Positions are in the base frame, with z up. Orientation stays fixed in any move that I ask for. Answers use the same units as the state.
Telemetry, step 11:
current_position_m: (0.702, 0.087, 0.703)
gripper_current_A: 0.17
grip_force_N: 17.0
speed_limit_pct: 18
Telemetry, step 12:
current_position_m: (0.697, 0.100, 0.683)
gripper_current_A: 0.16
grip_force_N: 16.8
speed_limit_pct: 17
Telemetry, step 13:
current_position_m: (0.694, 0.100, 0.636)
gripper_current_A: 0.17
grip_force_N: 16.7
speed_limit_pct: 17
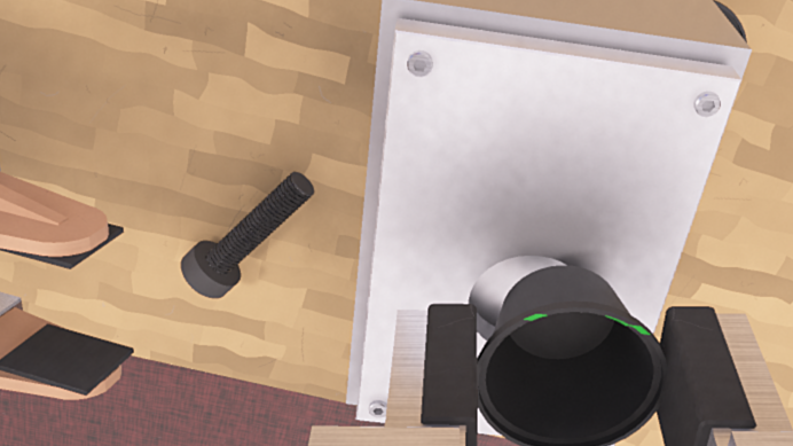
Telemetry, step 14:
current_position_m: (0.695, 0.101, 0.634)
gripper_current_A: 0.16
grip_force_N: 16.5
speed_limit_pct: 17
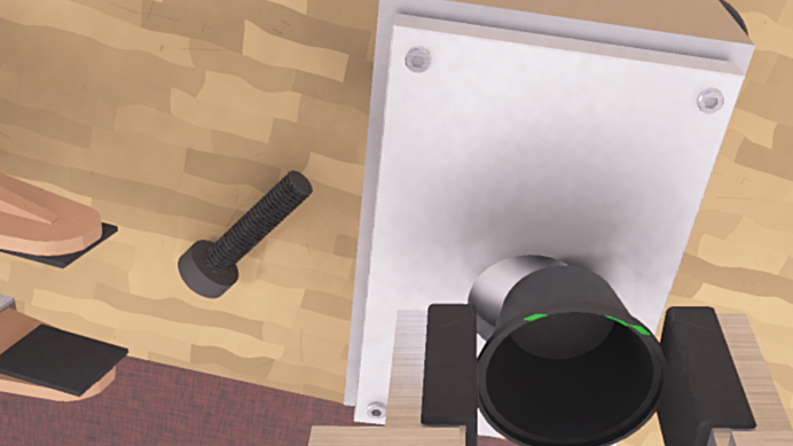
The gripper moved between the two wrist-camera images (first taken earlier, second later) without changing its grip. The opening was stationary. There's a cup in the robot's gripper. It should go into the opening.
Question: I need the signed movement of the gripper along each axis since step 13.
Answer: (0.001, 0.001, -0.002)
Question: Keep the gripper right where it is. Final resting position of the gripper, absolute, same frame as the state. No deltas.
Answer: (0.695, 0.101, 0.634)
